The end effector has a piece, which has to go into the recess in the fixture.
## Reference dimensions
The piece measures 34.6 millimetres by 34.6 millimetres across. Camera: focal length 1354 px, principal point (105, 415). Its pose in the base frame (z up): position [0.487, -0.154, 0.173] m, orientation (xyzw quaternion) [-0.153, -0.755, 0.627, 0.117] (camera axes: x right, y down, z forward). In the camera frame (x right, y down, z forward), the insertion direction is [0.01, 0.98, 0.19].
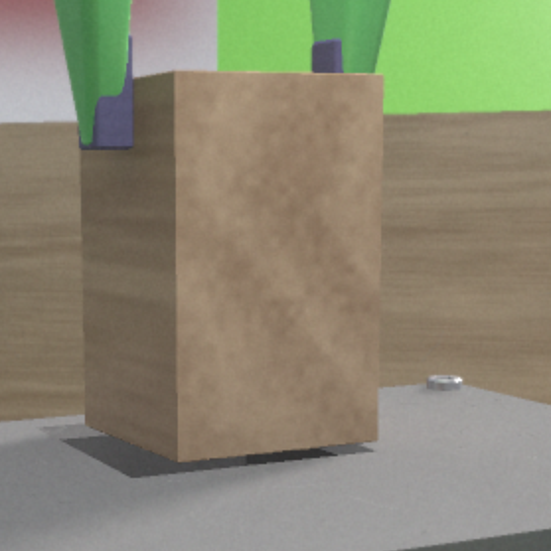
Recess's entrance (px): (198, 438)
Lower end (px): (225, 433)
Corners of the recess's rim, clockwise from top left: (51, 428), (245, 410), (359, 450), (139, 474)
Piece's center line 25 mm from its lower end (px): (225, 278)
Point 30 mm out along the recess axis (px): (198, 251)

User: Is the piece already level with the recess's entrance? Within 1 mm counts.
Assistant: Yes
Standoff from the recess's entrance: 0.5 mm
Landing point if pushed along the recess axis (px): (225, 436)
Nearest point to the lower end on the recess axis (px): (198, 435)

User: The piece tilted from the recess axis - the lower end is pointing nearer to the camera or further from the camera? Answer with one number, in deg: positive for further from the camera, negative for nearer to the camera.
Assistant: -1

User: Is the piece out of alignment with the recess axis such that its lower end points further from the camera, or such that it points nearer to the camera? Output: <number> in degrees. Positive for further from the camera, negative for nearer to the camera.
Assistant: -1

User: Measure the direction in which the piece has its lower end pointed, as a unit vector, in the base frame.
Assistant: [0.00, 0.02, -1.00]

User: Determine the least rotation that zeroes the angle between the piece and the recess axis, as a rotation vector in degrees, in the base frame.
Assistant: [-1, 0, 0]

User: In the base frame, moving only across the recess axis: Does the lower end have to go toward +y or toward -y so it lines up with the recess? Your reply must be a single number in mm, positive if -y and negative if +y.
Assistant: +0.5

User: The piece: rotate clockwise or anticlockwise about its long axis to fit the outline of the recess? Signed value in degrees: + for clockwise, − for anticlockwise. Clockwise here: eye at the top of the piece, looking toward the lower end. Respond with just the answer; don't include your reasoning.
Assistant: +1

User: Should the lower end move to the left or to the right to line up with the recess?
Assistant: Left

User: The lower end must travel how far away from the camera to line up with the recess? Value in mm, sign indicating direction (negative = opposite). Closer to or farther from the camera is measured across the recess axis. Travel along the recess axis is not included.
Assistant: -1.7
